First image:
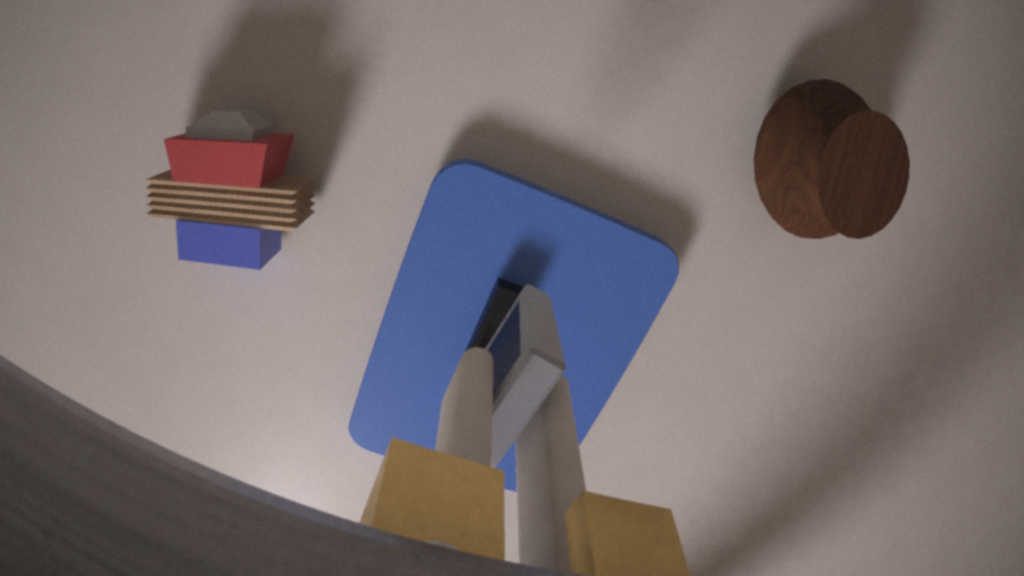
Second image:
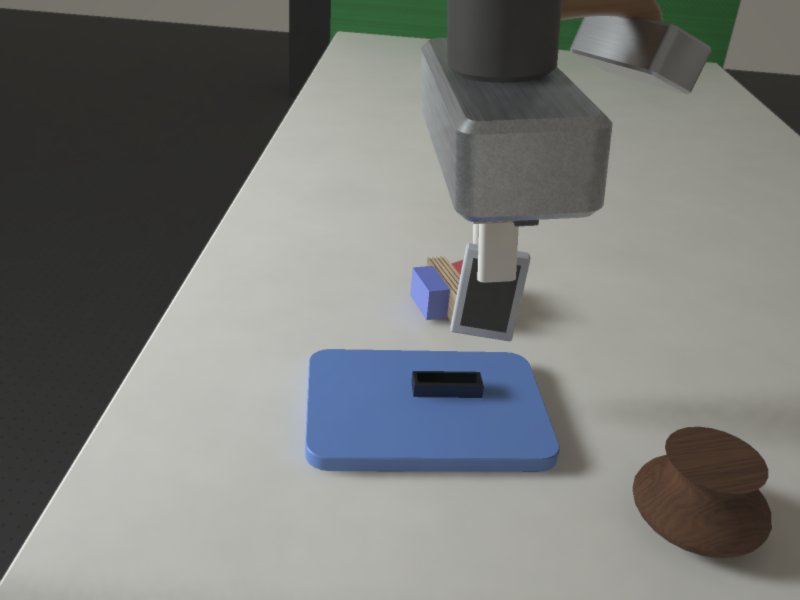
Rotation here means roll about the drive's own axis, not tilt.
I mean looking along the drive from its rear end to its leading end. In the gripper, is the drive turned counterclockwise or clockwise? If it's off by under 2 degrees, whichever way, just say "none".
Clockwise
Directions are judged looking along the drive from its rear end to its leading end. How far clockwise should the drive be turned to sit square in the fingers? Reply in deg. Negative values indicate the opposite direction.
-8
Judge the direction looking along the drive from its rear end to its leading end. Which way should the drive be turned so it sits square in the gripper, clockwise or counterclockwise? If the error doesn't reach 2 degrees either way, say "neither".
Counterclockwise
